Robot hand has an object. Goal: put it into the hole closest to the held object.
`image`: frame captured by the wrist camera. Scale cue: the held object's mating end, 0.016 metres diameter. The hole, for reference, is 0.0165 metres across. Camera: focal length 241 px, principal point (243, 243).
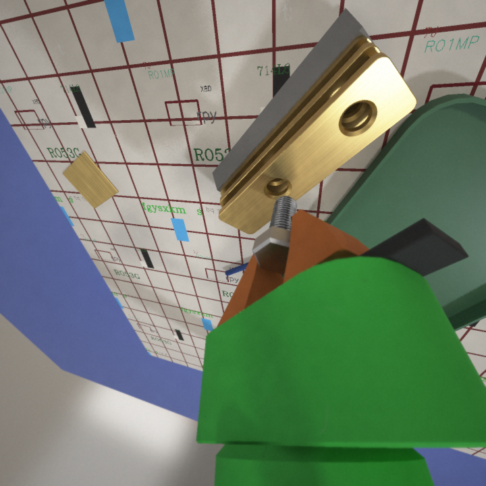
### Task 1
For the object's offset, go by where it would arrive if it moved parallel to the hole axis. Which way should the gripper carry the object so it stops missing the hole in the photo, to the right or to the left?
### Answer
It should carry it to the left.

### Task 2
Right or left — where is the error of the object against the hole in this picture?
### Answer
Right

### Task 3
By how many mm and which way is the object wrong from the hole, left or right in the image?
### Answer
4.1 mm right

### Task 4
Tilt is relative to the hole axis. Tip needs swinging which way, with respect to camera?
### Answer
Toward the camera.

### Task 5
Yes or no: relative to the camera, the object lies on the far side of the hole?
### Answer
Yes

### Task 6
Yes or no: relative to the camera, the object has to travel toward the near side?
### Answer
Yes

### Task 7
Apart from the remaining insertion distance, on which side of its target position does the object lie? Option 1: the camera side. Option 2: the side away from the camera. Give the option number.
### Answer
2

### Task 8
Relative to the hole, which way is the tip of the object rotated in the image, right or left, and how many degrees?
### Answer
Right, 10 degrees

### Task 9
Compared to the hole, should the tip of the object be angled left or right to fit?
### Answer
Left.
